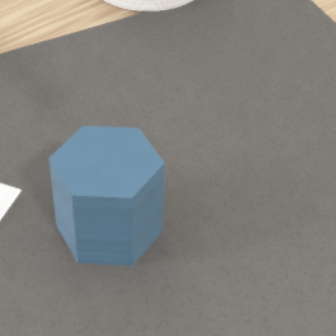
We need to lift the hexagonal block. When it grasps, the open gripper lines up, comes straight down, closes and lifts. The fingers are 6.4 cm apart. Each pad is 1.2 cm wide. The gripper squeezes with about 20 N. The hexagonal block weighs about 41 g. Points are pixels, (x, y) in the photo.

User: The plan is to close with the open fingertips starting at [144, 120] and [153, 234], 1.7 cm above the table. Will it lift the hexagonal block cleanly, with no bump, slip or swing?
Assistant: No.
